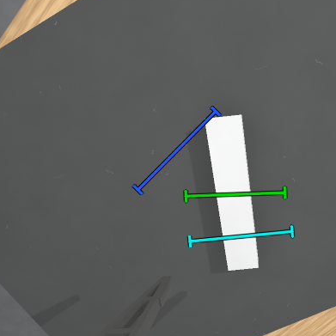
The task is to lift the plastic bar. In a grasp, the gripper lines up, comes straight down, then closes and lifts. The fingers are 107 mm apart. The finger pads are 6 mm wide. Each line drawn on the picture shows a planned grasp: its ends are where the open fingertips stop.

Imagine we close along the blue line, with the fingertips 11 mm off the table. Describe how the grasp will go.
A finger catches its edge, and pushes it aside.
